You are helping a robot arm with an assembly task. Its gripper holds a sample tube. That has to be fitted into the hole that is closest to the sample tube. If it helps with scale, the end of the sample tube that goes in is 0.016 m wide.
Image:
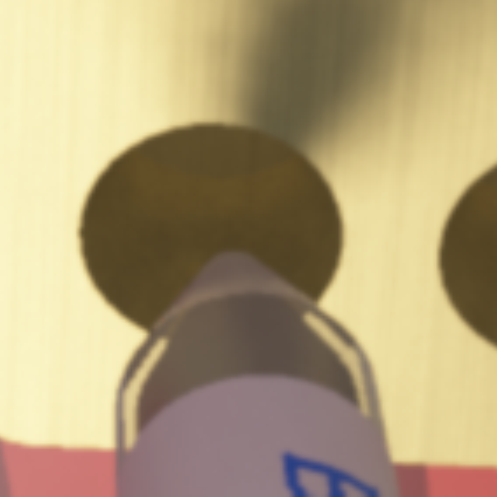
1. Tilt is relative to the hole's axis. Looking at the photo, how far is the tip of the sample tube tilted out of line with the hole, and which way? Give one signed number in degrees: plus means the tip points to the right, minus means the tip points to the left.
-4°
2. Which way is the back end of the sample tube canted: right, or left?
It's canted right.
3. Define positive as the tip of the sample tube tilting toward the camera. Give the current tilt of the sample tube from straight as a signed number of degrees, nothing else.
-4
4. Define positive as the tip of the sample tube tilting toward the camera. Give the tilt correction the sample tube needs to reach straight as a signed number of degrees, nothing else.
4
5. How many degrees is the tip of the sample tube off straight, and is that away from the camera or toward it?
4°, away from the camera
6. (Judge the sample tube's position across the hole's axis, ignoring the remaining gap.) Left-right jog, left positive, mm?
1.5 mm
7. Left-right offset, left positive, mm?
-1.5 mm
